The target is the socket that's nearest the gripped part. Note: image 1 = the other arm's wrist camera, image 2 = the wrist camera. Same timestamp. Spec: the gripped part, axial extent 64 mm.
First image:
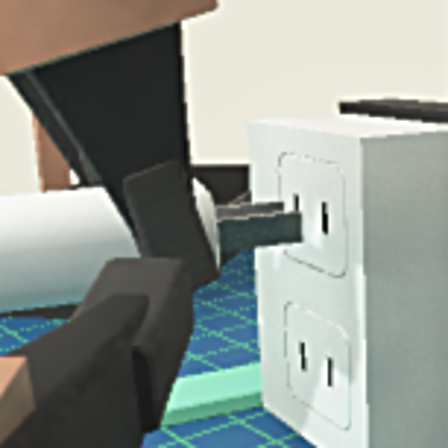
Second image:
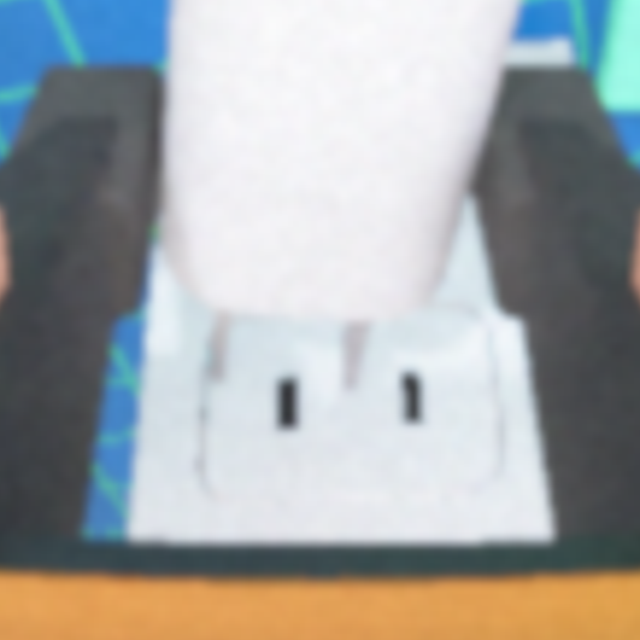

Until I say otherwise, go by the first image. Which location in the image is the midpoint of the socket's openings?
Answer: (310, 213)
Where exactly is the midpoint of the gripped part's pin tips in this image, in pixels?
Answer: (293, 220)
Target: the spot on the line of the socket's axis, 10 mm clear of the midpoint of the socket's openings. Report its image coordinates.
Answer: (268, 219)
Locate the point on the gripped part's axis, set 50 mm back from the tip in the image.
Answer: (38, 248)
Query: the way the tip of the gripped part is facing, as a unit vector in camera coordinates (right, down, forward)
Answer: [0.94, -0.13, 0.33]
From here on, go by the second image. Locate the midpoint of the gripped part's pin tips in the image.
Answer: (282, 364)
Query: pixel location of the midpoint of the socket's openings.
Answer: (349, 400)
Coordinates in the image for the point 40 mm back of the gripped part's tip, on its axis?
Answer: (334, 45)
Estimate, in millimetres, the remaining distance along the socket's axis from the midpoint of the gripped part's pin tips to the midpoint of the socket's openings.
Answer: 7.2 mm
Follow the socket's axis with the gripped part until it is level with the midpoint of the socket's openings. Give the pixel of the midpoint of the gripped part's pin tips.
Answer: (289, 406)
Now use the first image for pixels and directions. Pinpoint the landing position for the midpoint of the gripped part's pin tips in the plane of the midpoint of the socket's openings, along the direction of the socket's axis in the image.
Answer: (324, 216)
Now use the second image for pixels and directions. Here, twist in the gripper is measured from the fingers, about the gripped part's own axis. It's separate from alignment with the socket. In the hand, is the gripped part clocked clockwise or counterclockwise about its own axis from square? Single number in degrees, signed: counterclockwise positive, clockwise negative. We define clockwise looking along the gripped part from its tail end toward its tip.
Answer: 0
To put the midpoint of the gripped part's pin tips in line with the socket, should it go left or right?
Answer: Right
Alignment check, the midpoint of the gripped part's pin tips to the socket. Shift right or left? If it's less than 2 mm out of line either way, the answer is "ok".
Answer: Right
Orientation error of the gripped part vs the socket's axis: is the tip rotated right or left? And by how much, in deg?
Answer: Left, 11°
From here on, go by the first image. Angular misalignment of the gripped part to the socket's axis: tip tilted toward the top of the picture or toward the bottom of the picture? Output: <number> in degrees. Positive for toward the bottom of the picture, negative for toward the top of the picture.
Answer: 1
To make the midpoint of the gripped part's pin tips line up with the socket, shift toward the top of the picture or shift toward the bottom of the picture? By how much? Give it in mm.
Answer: Up, 0.9 mm
